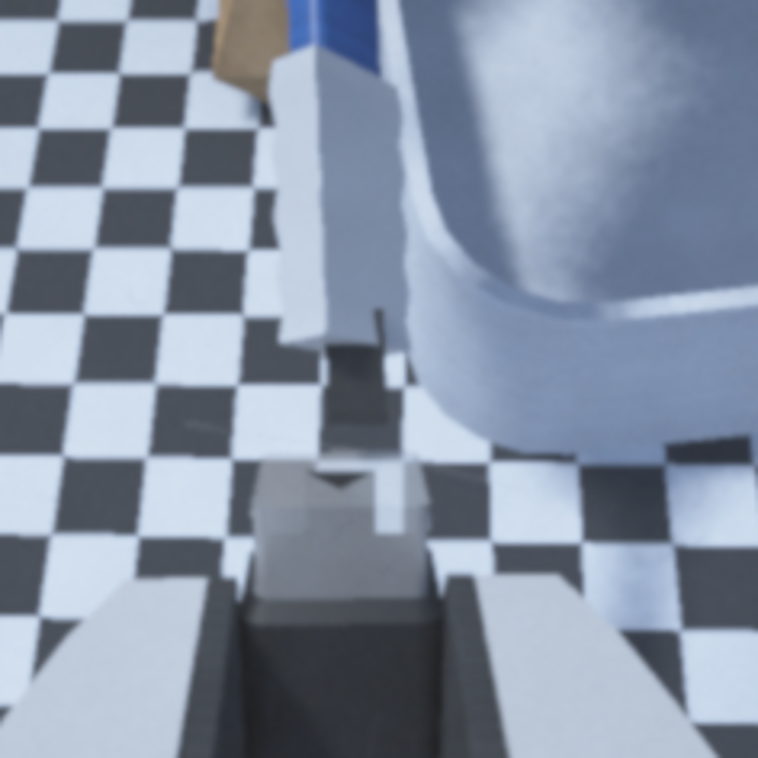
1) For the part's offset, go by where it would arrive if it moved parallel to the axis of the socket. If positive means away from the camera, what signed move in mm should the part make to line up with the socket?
-3.0 mm

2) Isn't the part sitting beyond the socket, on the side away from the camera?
Yes

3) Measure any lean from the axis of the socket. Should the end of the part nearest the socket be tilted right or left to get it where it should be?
left

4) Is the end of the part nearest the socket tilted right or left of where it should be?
right

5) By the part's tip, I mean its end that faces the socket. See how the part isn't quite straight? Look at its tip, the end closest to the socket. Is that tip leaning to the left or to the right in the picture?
Right

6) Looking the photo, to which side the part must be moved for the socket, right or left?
Left

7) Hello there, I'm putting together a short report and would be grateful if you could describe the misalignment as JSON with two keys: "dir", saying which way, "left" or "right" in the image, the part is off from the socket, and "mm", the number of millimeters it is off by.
{"dir": "right", "mm": 0.9}

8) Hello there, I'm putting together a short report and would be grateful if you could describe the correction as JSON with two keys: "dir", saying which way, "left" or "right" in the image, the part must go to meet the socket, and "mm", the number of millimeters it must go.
{"dir": "left", "mm": 0.9}

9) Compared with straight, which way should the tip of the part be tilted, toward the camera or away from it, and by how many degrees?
Away from the camera, 21.3°
